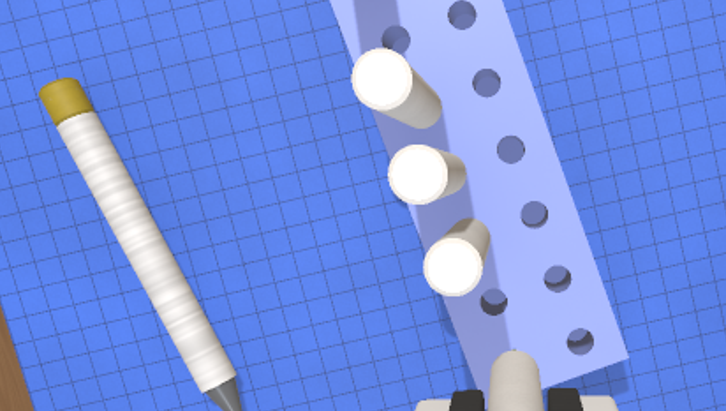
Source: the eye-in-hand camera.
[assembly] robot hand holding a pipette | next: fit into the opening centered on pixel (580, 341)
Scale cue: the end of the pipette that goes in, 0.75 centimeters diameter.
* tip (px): (514, 351)
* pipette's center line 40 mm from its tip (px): (515, 395)
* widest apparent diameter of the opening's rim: 27 px
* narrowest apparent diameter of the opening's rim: 27 px
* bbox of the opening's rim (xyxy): [566, 328, 594, 355]
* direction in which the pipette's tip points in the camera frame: [0.00, -0.17, 0.99]
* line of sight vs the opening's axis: 12.3 degrees
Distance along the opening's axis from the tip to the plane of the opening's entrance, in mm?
Unclear when looking along the axis: about 13 to 39 mm. A side view would help.
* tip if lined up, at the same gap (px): (586, 356)
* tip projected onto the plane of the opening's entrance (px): (514, 337)
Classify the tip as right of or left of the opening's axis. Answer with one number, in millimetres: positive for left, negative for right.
+19
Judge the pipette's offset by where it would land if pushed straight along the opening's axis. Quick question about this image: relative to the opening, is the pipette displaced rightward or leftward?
It's displaced leftward.
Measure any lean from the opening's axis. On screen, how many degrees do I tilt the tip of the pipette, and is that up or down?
2.3°, down
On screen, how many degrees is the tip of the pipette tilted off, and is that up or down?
2.3°, up
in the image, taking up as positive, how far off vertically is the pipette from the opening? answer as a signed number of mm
+1 mm
